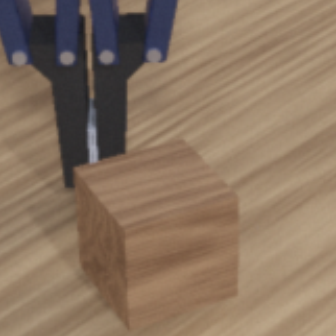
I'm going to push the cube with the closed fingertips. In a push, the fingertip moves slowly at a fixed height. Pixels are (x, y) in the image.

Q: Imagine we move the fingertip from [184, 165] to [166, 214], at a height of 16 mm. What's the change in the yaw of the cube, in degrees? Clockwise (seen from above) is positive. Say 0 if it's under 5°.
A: 7
